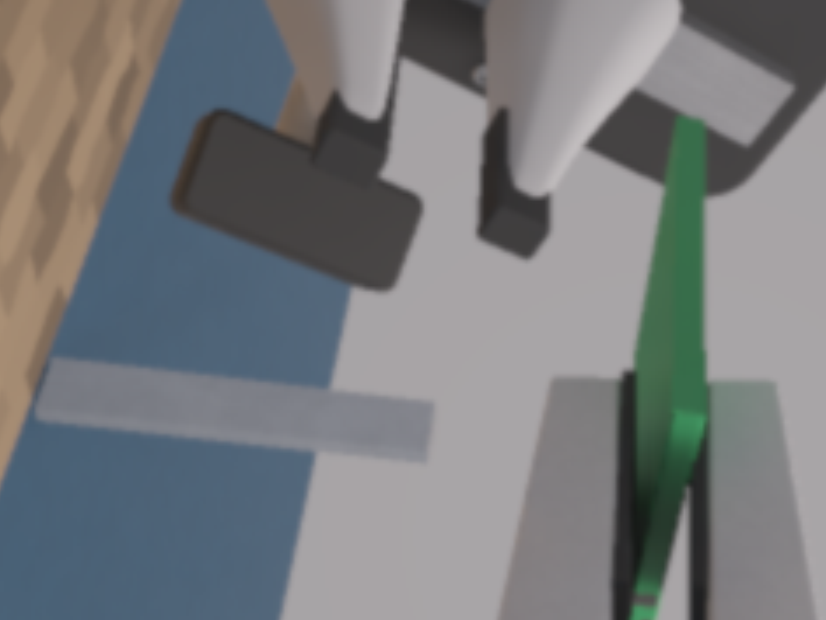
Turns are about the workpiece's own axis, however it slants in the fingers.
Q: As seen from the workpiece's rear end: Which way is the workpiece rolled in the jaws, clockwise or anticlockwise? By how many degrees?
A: clockwise, 8°
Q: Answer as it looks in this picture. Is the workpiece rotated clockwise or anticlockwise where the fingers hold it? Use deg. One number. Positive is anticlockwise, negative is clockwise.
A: -8
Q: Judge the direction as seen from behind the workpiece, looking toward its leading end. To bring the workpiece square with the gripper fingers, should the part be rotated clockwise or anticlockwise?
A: anticlockwise
